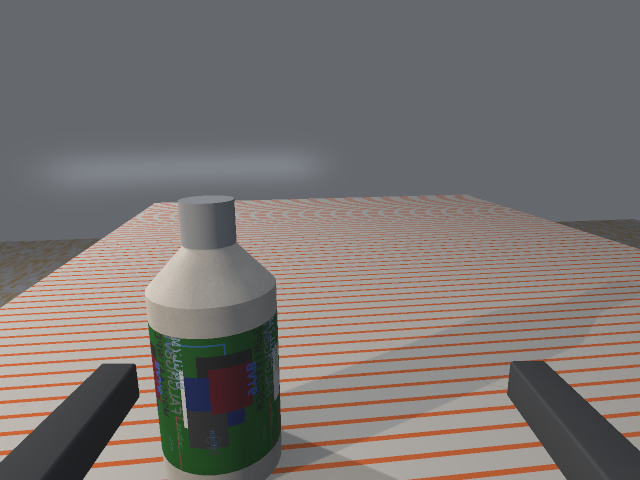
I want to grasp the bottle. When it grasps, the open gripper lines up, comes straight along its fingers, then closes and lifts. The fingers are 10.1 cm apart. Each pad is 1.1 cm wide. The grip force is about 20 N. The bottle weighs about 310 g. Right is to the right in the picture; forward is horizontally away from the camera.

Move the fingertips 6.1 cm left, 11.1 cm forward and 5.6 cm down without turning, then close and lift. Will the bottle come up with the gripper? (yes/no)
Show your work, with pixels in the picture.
Open fingertips: (119, 359) and (303, 358)
Their height above the table: 6.4 cm
Way in: clear.
The fingers overlap it by 2.9 cm from their tips.
Width at the pads: 6.6 cm
Once gripped, the pads press on it about 10° from head-on.
Weight: about 310 g
Center of mass: (217, 359)
The pads can hold that.
Answer: yes
